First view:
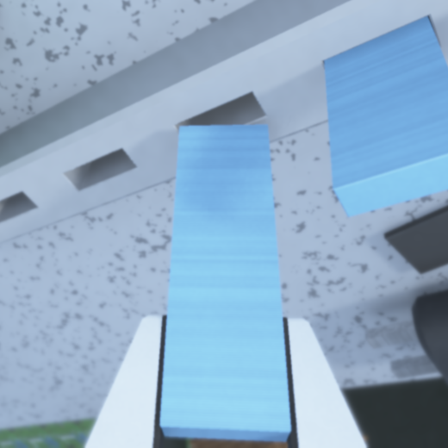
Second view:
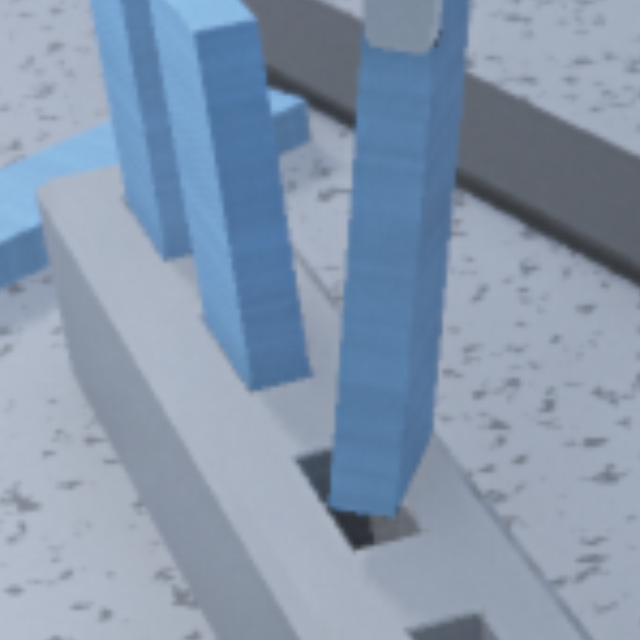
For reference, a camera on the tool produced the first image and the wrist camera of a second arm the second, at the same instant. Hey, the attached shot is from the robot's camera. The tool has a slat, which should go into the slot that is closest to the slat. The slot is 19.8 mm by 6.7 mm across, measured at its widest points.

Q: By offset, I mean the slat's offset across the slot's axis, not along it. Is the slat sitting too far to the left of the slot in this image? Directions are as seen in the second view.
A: No

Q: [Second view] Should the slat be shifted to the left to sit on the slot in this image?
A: Yes

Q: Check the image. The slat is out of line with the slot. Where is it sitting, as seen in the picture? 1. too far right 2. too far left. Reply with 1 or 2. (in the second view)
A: 1

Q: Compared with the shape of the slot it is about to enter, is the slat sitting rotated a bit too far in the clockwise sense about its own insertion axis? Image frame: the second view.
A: Yes

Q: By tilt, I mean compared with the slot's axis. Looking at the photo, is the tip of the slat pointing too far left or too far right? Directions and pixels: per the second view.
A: It's pointing too far left.

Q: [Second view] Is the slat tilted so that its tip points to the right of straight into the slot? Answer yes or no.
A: no

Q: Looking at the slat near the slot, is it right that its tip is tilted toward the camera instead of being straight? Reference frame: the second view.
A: Yes
